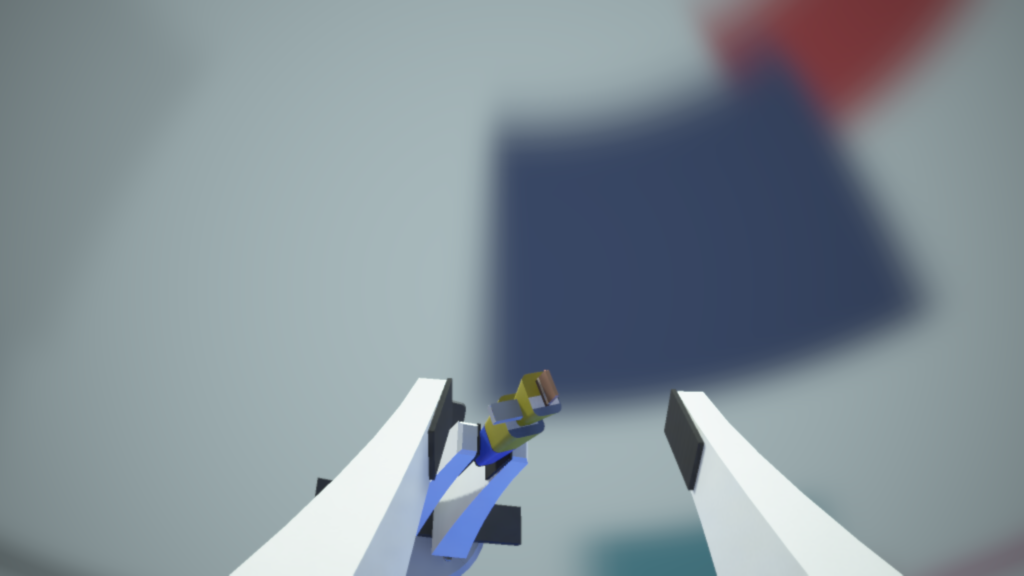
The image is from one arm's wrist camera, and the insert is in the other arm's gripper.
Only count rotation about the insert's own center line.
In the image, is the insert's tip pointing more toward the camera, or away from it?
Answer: Toward
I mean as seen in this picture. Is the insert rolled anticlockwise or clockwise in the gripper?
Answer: Anticlockwise
